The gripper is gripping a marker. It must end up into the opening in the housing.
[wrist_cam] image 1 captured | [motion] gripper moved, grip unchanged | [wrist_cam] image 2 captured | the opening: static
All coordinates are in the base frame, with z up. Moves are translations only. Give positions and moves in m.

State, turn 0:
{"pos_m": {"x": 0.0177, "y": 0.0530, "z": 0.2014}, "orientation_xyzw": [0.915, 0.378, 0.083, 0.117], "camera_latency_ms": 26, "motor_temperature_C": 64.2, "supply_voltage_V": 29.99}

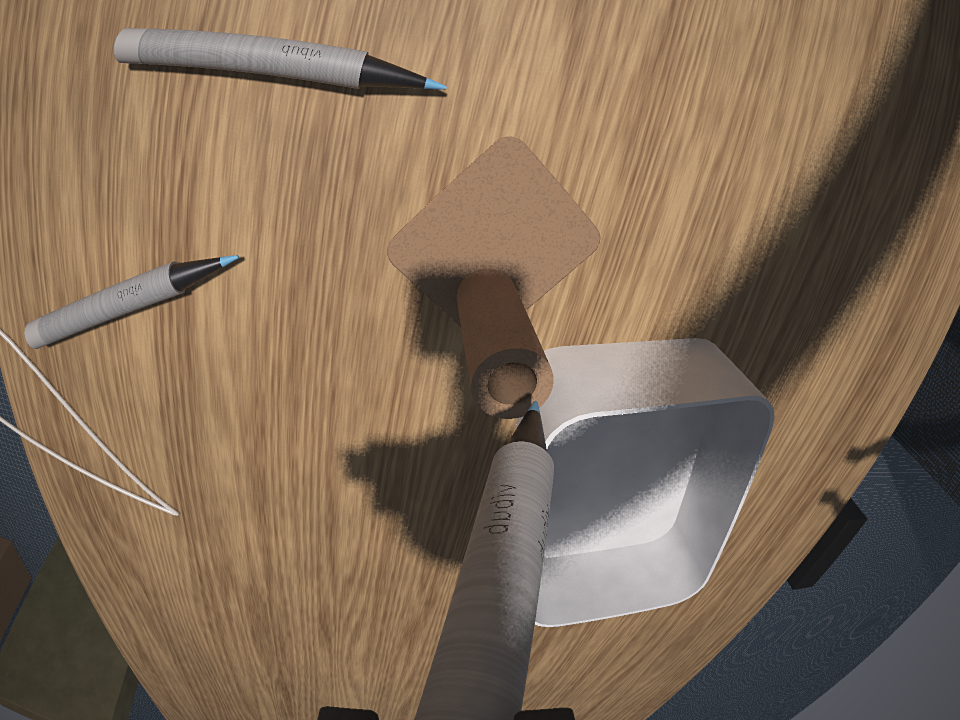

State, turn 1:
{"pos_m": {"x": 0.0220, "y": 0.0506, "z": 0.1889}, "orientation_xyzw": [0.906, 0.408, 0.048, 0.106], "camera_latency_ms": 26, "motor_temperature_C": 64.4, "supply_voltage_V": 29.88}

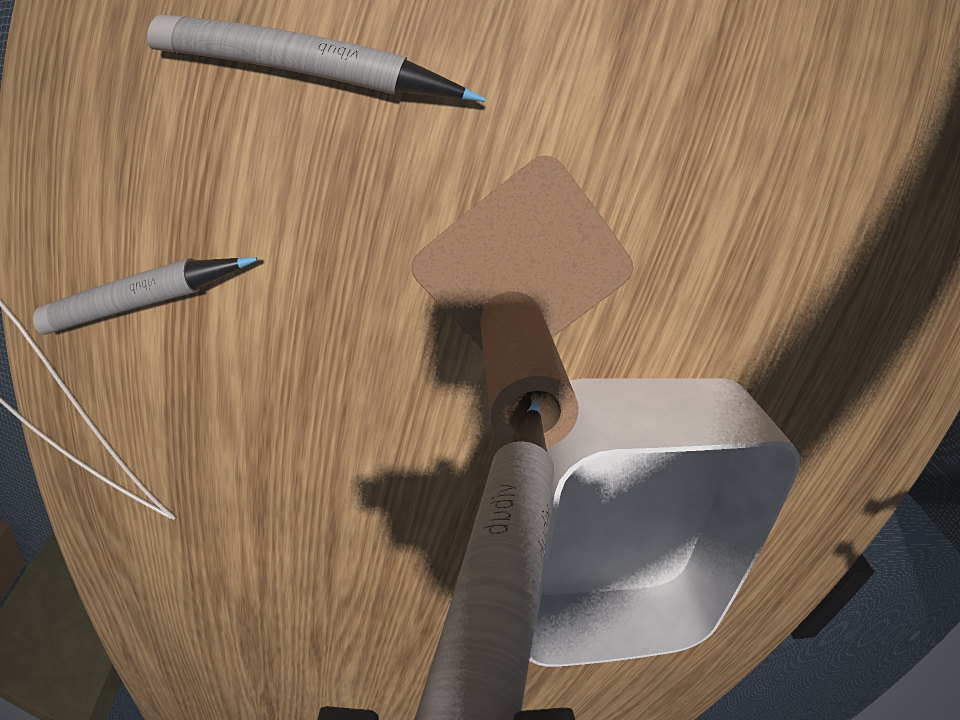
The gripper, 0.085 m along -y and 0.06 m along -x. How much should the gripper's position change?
{"x": -0.0600, "y": -0.0850, "z": 0.0000}
